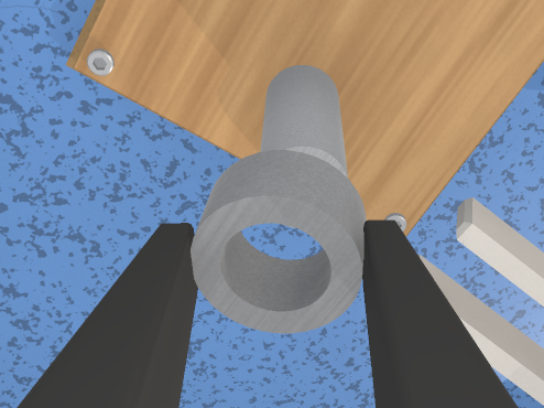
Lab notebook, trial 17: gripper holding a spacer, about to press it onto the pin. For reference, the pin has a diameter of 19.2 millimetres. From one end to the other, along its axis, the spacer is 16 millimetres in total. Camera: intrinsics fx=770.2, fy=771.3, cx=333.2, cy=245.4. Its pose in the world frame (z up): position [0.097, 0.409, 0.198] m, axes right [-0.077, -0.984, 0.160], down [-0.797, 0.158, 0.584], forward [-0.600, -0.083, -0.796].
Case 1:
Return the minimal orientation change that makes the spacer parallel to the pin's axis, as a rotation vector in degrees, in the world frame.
[7, 4, -1]
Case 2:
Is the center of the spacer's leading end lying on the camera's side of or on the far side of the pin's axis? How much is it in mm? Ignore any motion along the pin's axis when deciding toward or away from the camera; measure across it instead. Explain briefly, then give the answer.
Leading end at (286, 219), pin at (302, 188)
Gap along the axis ≈ 10.9 mm
Pushed straight on, it lands at (287, 193)
Its miss has a component of 4.7 px away from the camera
Scale that way ≈ 4.27 px/mm
Offset = 4.7 / 4.27 = 1.1 mm
=> 1.1 mm to the far side
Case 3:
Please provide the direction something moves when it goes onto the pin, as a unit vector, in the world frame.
[-0.09, -0.12, -0.99]
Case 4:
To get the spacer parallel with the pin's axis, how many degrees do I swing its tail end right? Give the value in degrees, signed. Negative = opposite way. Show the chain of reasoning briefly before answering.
Leading end at (286, 219)
10 mm back along its center line: (280, 249)
If it were straight, that would be at (286, 245)
The difference has a component of 5.9 px left
At about 5.39 px/mm, that's 5.9 / 5.39 = 1.1 mm
Its tail end leans asin(1.1 / 10) = 6° that way, so its leading end points right
=> +6
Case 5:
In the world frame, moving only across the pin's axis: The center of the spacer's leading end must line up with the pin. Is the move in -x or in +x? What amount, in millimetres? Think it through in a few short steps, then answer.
Move right ≈ 3.1 mm, along [-0.12, -0.98, 0.13]
Move away from the camera ≈ -1.1 mm, along [-0.99, 0.13, 0.07]
x: 3.1 × -0.12 + -1.1 × -0.99 = 0.7 mm
=> 0.7 mm +x
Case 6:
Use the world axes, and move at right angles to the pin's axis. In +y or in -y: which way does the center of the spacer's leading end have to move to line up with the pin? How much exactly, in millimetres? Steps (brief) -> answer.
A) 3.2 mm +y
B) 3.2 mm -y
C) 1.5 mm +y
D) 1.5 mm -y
Move right ≈ 3.1 mm, along [-0.12, -0.98, 0.13]
Move away from the camera ≈ -1.1 mm, along [-0.99, 0.13, 0.07]
y: 3.1 × -0.98 + -1.1 × 0.13 = -3.2 mm
=> B
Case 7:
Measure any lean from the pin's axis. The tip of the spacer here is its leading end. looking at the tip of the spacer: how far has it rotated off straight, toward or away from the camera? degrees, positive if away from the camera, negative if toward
-5°
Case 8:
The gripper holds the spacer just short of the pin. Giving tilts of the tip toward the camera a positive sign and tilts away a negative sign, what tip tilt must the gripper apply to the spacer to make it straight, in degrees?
-5°
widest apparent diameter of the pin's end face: 92 px
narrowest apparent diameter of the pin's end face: 81 px
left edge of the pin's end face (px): (256, 188)
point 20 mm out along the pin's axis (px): (303, 238)
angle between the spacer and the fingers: 8°
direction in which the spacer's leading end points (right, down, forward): [0.08, -0.59, 0.80]
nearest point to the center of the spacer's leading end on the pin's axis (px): (303, 214)
